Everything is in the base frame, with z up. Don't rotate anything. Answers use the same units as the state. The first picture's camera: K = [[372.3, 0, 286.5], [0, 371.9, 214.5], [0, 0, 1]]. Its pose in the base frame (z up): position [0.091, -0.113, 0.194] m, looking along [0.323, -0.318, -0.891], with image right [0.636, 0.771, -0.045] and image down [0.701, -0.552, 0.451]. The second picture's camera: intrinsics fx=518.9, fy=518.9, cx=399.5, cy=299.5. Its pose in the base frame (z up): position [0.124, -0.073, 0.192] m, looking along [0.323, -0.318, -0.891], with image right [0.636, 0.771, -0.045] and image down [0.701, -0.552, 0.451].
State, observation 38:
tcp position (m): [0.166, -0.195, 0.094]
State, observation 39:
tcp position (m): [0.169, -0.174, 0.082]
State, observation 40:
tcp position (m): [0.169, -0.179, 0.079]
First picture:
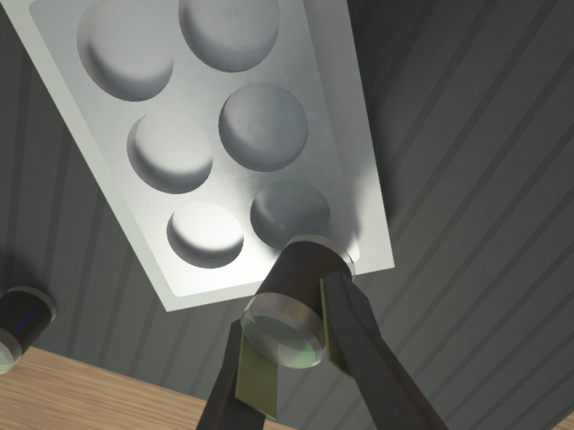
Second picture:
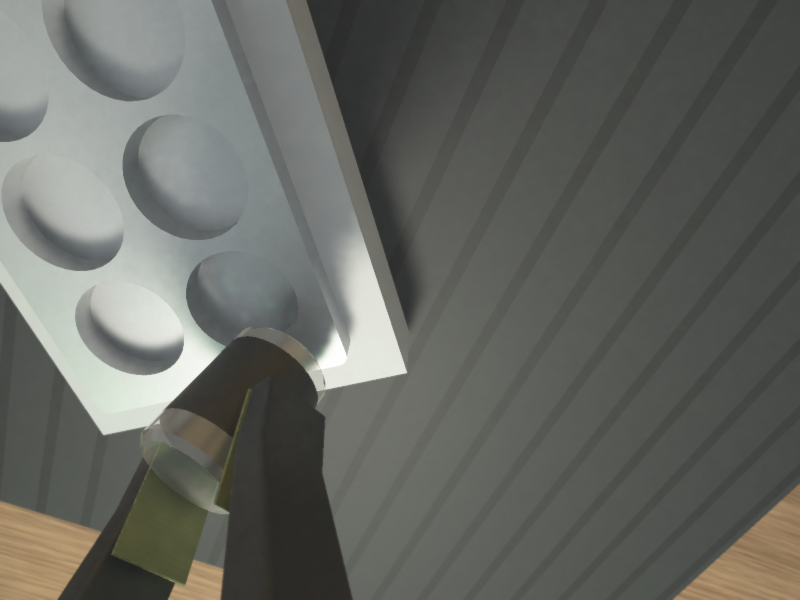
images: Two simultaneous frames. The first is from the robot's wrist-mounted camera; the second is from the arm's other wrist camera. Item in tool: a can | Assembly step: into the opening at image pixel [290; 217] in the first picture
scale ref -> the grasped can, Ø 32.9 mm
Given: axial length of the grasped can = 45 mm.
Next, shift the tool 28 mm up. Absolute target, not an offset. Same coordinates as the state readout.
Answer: [0.169, -0.179, 0.107]

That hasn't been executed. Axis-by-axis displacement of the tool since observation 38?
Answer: [0.003, 0.016, -0.015]
